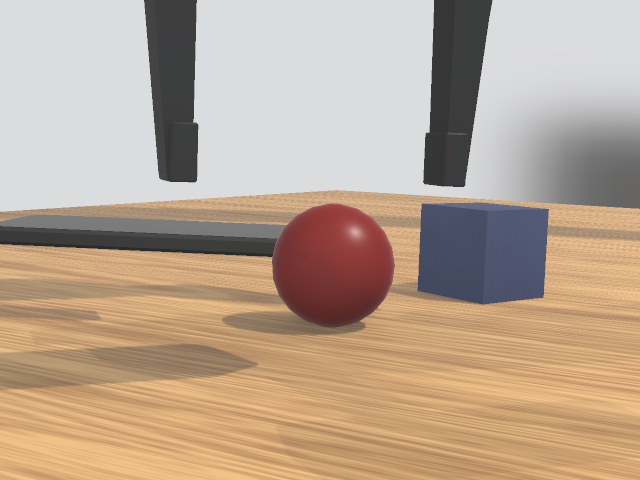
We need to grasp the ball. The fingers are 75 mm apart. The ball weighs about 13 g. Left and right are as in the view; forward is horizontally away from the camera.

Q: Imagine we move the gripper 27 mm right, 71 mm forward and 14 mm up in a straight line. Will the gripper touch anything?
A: No
